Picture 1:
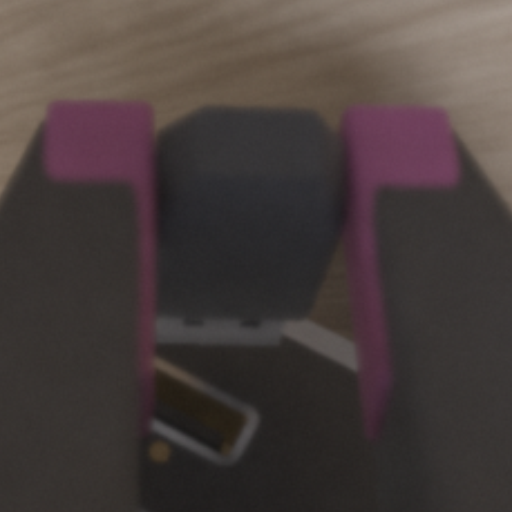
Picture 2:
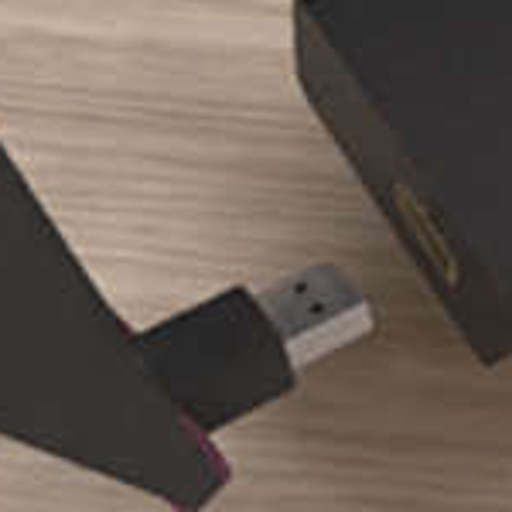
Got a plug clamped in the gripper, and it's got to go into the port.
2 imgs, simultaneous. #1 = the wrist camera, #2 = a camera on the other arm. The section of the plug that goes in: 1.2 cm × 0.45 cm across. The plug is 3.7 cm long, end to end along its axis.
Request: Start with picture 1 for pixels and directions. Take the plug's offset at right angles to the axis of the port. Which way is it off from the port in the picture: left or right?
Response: Right

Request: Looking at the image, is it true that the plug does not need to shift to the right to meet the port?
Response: Yes

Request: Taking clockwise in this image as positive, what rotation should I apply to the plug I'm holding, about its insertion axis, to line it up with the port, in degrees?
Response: +28.3°

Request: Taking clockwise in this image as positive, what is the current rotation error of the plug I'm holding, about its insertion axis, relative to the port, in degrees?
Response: -28.3°

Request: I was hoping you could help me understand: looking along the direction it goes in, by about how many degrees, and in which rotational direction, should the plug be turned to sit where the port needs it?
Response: 28.3° clockwise

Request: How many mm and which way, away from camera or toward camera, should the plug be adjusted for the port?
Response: 5 mm toward the camera.
